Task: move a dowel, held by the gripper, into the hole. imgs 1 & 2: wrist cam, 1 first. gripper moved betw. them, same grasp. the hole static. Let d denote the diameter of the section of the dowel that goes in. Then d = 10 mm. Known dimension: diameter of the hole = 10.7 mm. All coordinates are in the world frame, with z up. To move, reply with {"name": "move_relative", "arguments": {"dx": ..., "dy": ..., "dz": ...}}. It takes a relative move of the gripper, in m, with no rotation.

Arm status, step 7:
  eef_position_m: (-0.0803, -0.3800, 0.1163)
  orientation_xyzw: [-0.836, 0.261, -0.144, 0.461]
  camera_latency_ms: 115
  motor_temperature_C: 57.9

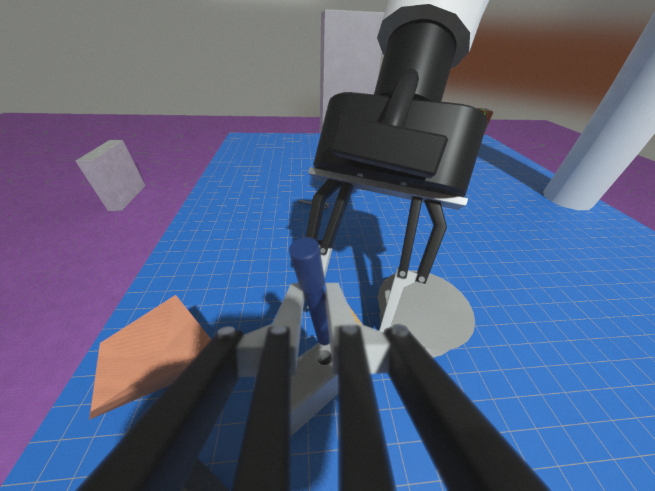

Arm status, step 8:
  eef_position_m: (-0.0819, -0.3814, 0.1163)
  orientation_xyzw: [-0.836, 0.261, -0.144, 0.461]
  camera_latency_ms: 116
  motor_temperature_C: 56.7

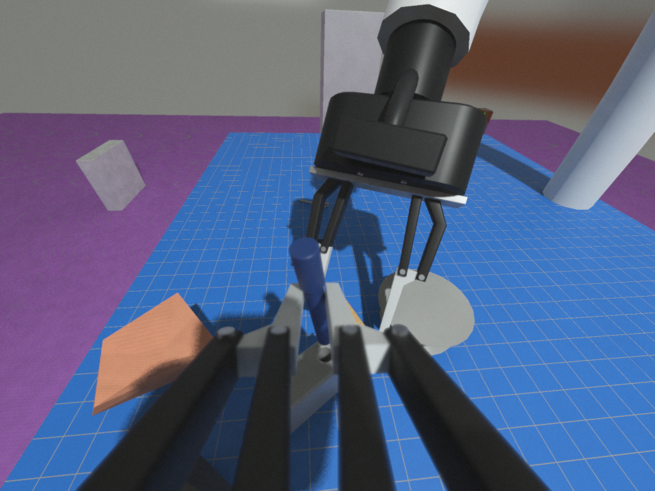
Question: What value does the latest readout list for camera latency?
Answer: 116 ms

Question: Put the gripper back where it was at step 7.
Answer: {"name": "move_relative", "arguments": {"dx": 0.0016, "dy": 0.0014, "dz": 0.0000}}

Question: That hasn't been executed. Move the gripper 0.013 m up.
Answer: {"name": "move_relative", "arguments": {"dx": 0.0000, "dy": 0.0000, "dz": 0.0130}}

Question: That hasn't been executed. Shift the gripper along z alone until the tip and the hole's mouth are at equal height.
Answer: {"name": "move_relative", "arguments": {"dx": 0.0000, "dy": 0.0000, "dz": -0.0205}}
